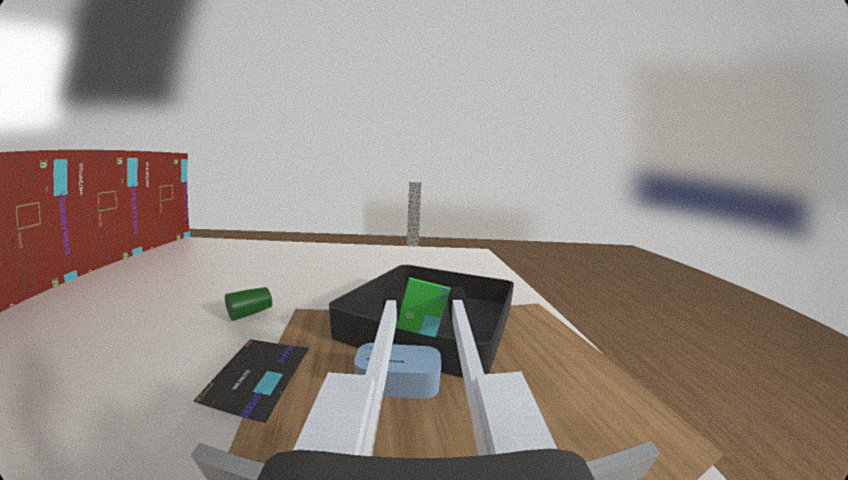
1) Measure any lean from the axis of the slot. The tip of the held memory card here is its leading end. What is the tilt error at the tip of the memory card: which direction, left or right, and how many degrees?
Left, 12°

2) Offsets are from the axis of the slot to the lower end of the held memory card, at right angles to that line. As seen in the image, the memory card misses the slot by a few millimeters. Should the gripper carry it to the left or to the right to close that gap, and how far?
To the left, 19 mm

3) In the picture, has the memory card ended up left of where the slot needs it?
No
